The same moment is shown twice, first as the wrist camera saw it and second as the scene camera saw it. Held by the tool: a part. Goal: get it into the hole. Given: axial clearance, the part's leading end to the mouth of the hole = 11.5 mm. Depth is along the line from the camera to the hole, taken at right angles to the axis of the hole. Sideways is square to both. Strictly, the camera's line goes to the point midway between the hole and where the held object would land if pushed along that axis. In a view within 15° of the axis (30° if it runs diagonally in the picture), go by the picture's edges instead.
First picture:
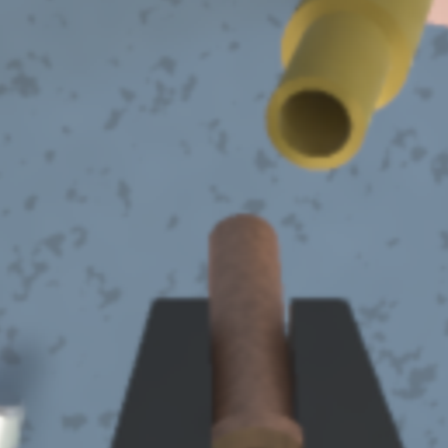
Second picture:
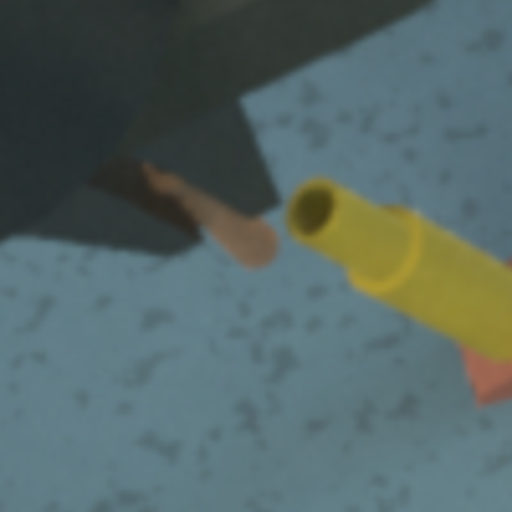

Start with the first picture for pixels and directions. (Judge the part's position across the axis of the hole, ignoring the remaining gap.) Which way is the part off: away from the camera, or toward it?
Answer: away
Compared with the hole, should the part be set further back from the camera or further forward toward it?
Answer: Further forward
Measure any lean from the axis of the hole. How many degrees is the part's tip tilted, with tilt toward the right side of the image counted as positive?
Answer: -15°
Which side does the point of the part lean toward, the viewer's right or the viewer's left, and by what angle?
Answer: The viewer's left, 15°
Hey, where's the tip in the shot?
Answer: (243, 243)
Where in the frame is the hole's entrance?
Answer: (314, 123)
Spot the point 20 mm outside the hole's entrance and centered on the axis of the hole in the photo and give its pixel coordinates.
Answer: (274, 215)
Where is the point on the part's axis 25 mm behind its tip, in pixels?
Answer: (252, 410)
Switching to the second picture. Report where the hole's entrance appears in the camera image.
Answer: (313, 210)
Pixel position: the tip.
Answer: (257, 246)
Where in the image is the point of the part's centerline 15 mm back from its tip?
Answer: (218, 207)
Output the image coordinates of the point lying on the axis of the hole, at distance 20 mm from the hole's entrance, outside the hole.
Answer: (231, 165)
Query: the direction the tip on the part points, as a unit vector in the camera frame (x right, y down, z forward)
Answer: [0.30, 0.39, 0.87]
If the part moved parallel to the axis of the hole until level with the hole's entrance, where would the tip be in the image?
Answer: (303, 271)
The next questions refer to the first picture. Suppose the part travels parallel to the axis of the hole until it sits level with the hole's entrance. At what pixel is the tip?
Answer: (267, 190)
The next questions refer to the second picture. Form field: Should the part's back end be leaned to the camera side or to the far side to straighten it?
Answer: The back end should be leaned 12° to the far side.
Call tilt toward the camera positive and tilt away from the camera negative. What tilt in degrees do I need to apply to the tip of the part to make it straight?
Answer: +12°
